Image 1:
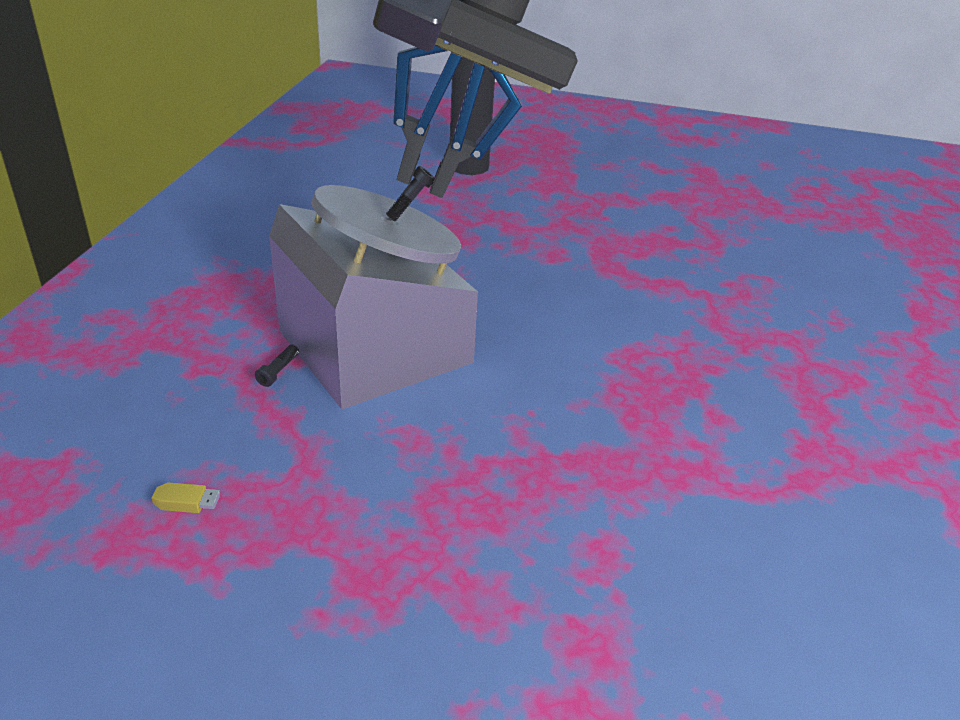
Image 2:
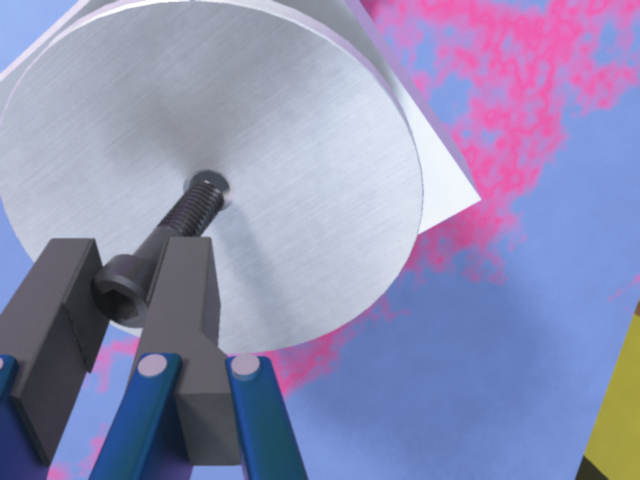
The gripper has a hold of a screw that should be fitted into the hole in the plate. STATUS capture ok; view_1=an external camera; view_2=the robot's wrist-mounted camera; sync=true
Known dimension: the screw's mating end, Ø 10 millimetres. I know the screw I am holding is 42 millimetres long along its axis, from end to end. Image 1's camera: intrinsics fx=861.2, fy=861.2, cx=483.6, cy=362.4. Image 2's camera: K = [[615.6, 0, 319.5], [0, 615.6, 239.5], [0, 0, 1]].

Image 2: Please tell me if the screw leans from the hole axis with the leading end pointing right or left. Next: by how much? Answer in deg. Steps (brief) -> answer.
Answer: Leading end at x=207, y=195
30 mm back along its center line: x=149, y=268
If it were straight, that would be at x=189, y=270
The difference has a component of 39.9 px left
At about 4.61 px/mm, that's 39.9 / 4.61 = 8.7 mm
Its tail end leans asin(8.7 / 30) = 17° that way, so its leading end points right
So: 17 deg right
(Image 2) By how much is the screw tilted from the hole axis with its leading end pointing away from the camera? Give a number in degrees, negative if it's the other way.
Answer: -6
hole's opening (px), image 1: x=389, y=220
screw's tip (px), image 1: x=390, y=217
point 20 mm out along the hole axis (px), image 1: x=399, y=195
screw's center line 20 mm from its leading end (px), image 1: x=407, y=196
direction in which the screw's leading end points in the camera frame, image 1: [-0.64, 0.71, 0.29]
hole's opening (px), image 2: x=208, y=191
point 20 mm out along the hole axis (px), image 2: x=197, y=237
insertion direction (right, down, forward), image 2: [-0.01, -0.61, 0.79]
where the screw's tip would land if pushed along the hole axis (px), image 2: x=209, y=189
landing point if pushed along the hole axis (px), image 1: x=389, y=221
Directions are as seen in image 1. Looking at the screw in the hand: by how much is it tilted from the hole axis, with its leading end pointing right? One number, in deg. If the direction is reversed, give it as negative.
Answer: -18
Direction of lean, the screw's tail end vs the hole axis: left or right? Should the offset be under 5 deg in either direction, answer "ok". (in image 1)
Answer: right
